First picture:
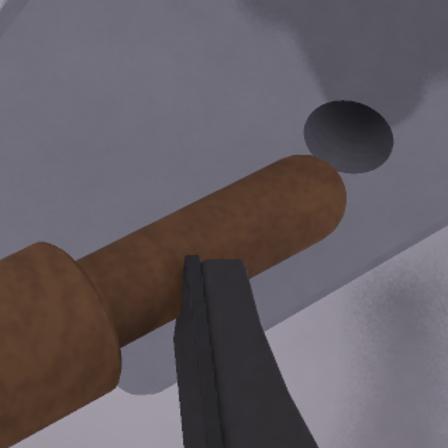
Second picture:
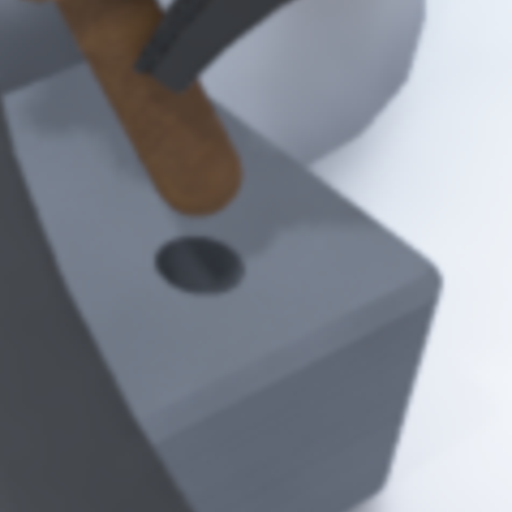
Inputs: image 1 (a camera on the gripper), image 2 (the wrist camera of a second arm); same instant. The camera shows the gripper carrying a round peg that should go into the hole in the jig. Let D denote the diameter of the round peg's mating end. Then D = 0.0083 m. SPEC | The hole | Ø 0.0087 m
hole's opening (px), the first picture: [347, 138]
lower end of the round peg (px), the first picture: [333, 183]
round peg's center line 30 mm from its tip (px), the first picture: [64, 321]
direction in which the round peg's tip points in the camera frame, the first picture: [0.84, -0.43, 0.33]
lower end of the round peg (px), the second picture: [215, 207]
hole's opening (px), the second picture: [199, 265]
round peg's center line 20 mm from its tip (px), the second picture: [126, 38]
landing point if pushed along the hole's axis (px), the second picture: [205, 264]
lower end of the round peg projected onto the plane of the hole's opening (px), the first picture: [353, 136]
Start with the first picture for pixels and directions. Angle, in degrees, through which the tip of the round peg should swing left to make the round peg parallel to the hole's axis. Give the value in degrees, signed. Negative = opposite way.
32
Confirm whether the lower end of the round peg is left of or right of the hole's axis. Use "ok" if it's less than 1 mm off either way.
ok
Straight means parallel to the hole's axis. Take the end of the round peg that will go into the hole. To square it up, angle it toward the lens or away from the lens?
Away from the lens
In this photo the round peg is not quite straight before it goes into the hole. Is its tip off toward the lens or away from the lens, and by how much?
Toward the lens, 5°
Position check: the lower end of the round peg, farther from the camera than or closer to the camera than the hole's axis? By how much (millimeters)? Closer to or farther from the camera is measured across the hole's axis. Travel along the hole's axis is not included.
closer, 0.4 mm
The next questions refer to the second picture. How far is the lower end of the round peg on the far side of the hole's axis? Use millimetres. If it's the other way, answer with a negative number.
0.3
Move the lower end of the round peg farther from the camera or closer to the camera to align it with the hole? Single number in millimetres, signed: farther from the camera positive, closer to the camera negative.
-0.3
